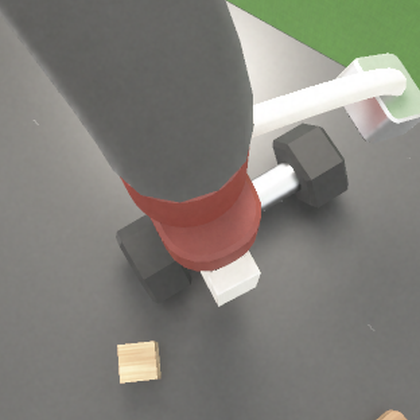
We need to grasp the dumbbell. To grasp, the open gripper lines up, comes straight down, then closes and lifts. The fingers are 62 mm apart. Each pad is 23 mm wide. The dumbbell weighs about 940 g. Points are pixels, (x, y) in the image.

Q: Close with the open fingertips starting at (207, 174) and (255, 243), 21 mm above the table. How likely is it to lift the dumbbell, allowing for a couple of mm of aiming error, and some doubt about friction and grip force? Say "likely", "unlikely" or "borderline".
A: likely
